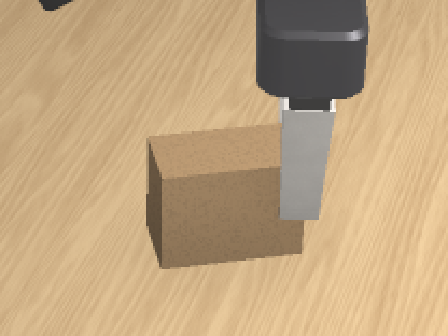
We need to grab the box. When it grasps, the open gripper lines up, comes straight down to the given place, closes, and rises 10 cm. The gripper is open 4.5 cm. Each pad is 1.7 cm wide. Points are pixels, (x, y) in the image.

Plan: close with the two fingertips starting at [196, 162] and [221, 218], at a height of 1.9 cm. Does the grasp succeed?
No
